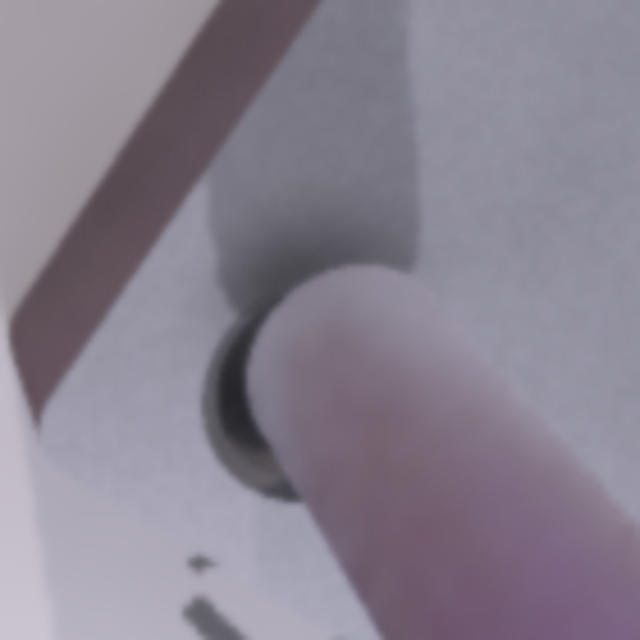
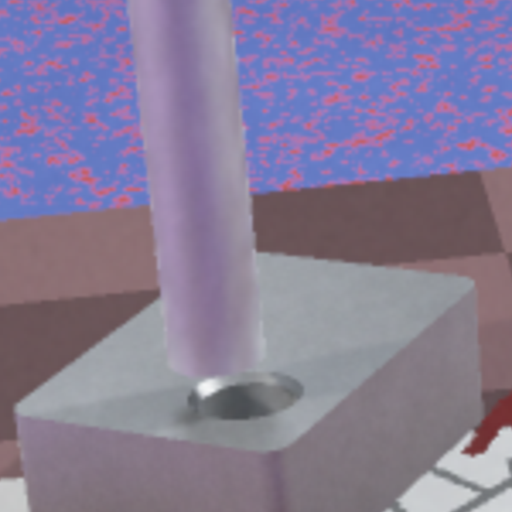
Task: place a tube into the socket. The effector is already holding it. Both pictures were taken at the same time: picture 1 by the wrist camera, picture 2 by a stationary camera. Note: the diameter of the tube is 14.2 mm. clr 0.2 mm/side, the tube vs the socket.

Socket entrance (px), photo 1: (319, 391)
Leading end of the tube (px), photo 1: (349, 368)
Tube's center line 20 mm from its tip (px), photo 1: (423, 471)
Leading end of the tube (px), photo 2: (216, 357)
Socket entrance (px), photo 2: (245, 395)
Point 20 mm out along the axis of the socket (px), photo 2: (233, 267)
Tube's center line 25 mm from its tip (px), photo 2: (199, 195)
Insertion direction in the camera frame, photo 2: [0.09, 0.86, 0.50]
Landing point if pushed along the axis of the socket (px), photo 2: (220, 397)
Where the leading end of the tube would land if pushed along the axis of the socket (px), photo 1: (329, 340)

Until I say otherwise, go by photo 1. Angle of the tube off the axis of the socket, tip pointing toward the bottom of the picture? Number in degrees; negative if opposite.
0

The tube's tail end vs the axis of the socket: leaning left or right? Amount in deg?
0 deg

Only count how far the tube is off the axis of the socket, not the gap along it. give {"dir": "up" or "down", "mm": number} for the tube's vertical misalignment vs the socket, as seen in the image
{"dir": "up", "mm": 3.7}

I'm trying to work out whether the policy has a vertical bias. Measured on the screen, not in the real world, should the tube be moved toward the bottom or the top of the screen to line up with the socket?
Bottom
